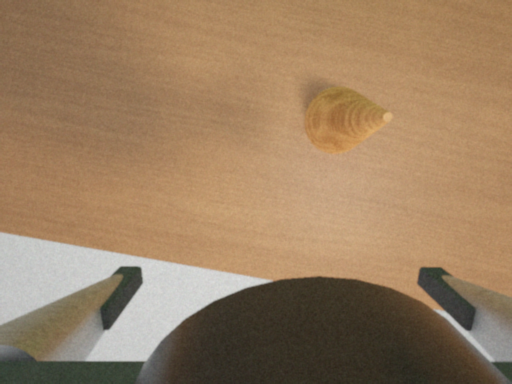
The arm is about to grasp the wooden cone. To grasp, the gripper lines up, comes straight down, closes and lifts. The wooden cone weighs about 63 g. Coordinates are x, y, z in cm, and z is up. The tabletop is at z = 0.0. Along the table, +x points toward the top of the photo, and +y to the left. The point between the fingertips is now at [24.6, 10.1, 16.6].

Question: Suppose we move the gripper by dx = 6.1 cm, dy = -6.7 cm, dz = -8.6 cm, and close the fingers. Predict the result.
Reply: It's held firmly, and lifts cleanly.
